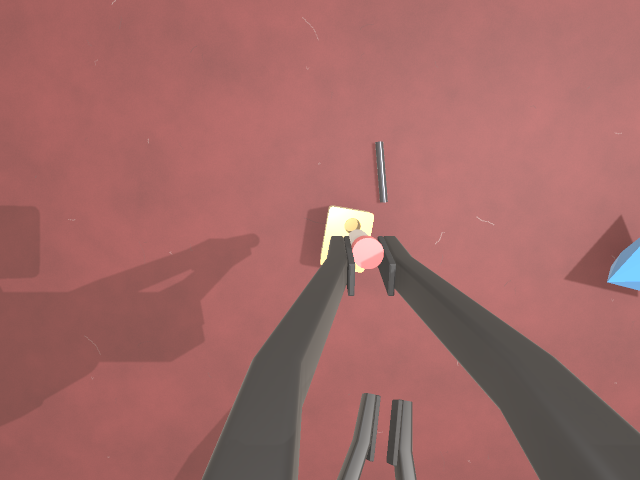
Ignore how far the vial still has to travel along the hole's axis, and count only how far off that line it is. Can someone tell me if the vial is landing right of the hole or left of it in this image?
It's landing left of it.

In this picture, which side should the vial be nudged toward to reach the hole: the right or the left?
It should be nudged toward the right.

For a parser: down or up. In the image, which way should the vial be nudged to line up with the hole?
down

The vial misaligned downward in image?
No
